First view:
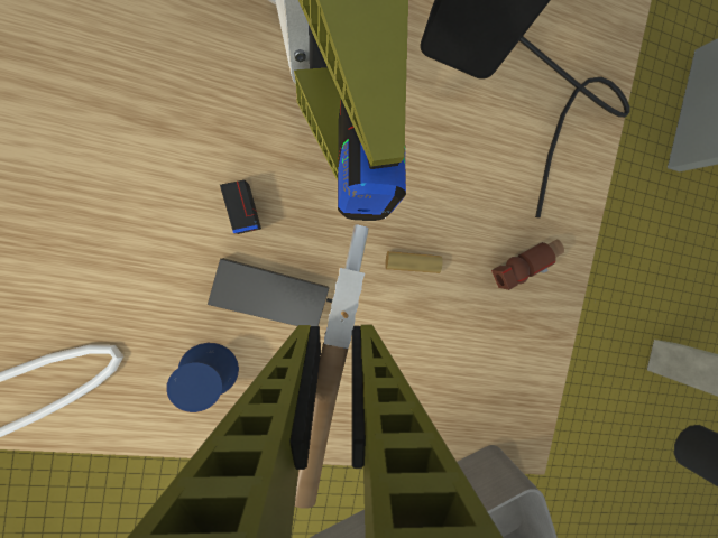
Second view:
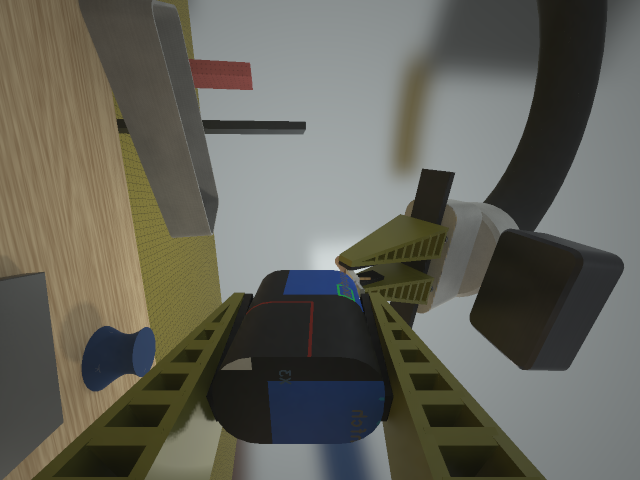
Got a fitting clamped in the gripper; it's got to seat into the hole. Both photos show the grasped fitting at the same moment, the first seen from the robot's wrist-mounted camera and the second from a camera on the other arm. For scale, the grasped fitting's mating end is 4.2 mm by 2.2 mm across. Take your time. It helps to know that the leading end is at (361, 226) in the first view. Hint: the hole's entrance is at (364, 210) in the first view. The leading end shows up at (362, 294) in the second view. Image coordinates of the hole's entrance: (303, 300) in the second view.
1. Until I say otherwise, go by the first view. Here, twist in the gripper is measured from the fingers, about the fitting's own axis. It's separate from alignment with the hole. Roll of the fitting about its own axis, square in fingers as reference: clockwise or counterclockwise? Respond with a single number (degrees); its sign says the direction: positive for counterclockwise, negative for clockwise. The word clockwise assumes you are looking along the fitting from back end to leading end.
-6

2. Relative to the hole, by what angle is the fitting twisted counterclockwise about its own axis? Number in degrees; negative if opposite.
1

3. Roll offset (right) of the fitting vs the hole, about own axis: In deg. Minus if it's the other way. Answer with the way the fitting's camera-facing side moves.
-1

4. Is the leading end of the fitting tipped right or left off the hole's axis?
Right

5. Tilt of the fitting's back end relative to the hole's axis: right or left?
Left

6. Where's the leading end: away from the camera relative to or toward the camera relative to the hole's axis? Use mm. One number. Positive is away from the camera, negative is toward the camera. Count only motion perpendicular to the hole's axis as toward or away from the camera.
-22

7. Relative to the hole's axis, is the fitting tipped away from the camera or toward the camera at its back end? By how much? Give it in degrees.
1° away

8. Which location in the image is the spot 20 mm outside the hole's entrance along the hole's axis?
(364, 266)

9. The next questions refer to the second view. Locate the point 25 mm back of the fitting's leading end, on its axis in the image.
(350, 277)

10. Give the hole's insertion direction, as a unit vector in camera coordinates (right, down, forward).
[0.00, 0.30, -0.95]

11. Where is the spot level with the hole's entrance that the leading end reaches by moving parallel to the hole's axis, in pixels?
(368, 312)

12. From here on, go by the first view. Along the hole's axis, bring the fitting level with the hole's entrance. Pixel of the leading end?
(361, 183)

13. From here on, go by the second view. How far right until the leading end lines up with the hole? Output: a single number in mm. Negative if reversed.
-21
